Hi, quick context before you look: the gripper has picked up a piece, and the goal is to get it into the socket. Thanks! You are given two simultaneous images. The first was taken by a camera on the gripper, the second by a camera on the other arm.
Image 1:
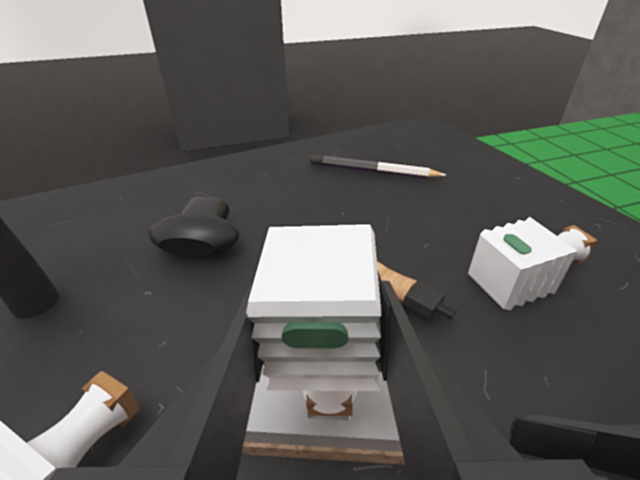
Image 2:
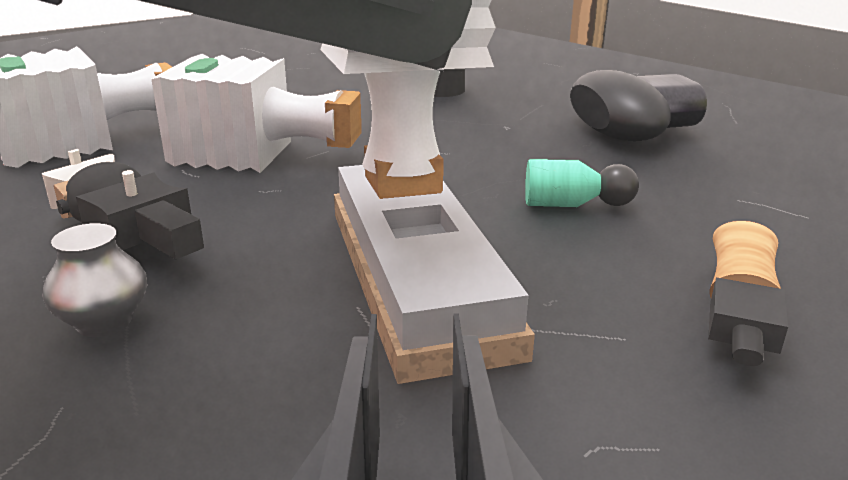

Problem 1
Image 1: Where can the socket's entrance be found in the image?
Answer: [329, 399]
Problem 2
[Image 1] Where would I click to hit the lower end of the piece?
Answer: [331, 396]
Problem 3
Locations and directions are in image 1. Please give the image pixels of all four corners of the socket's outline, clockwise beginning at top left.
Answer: [310, 379], [349, 381], [349, 420], [306, 418]
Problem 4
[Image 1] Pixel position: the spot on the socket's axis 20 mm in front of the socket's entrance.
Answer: [329, 370]
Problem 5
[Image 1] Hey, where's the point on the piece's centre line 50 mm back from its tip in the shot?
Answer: [320, 304]
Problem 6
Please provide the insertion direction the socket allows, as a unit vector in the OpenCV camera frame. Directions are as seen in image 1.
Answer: [0.00, 0.79, 0.61]
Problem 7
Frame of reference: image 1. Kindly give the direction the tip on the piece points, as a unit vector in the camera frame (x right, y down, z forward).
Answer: [0.07, 0.80, 0.59]
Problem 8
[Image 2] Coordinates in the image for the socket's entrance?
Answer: [419, 220]
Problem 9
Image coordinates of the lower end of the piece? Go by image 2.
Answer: [402, 186]
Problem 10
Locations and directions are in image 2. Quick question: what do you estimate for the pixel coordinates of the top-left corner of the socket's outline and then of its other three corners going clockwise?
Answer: [381, 210], [440, 204], [459, 231], [395, 238]
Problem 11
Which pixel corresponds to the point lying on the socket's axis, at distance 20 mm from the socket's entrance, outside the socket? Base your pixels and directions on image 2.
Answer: [419, 146]
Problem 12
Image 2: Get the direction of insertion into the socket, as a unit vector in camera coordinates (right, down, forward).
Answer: [-0.01, 0.88, 0.47]
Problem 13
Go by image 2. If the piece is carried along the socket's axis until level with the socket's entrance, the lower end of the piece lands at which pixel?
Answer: [403, 224]
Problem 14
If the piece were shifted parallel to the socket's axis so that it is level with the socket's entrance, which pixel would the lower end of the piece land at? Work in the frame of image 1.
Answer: [330, 410]
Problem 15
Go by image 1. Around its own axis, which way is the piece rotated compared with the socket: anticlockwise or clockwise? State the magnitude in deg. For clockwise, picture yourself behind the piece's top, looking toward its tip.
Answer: Anticlockwise, 0.5°
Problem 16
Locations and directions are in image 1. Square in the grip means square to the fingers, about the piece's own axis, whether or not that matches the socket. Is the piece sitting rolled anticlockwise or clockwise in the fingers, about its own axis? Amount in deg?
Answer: Clockwise, 3.8°
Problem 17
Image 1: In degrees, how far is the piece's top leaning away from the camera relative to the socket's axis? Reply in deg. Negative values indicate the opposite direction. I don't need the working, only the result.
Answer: 1.0
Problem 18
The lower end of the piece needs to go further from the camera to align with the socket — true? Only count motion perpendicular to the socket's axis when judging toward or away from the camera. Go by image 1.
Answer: Yes
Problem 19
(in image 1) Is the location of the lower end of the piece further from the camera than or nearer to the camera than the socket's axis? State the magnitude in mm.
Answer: Nearer, 4.5 mm
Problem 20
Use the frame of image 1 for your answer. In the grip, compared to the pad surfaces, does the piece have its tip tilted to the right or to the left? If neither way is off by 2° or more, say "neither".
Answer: Right
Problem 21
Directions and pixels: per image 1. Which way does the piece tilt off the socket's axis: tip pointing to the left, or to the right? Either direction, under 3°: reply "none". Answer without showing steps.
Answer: Right
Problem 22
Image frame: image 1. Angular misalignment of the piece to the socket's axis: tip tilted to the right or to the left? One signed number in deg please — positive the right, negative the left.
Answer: 4.2
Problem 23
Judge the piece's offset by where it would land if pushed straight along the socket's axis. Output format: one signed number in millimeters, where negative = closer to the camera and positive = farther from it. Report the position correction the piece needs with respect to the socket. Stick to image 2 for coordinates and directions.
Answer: 2.0
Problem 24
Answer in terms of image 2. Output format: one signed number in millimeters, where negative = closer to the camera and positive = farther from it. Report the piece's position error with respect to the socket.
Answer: -2.0
